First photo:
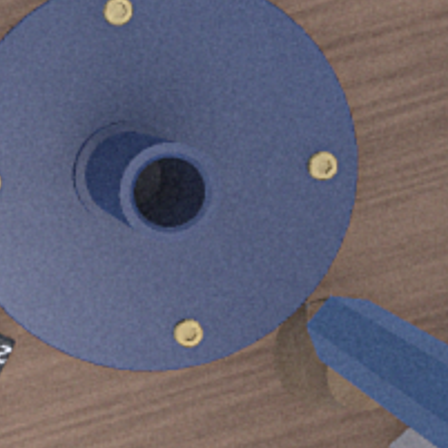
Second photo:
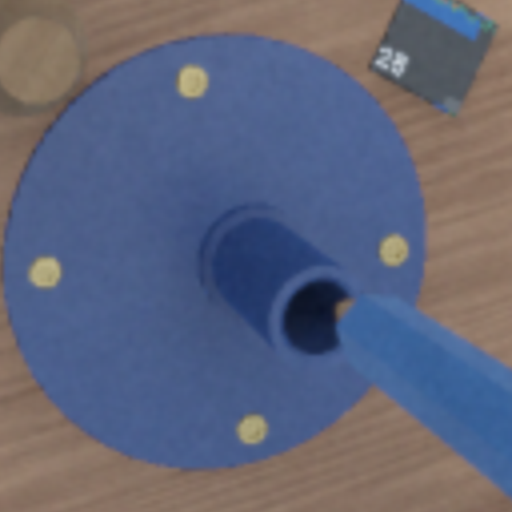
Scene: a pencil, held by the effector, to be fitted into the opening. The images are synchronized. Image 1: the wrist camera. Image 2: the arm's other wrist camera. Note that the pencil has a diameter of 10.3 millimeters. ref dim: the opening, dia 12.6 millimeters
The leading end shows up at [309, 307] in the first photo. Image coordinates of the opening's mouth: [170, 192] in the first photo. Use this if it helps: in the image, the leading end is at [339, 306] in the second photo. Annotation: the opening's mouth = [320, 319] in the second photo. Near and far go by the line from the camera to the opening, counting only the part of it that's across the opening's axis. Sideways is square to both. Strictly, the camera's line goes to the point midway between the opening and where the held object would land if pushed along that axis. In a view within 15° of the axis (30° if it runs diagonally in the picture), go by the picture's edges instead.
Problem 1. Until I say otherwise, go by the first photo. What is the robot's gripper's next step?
Shift the pencil 6.5 mm toward the top of the picture and 16.2 mm toward the viewer. Then push it straight in.
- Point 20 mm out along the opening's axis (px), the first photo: [200, 205]
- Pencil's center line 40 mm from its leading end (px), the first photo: [433, 388]
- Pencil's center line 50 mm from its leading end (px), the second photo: [494, 417]
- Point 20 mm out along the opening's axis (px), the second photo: [362, 356]
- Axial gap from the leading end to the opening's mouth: 38.0 mm
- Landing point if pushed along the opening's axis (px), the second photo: [259, 241]
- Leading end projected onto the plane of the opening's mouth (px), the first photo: [234, 265]
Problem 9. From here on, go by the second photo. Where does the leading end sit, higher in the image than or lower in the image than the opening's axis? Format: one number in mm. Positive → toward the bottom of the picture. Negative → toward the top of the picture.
-13.0
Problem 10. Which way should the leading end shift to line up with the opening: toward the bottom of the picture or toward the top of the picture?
Down
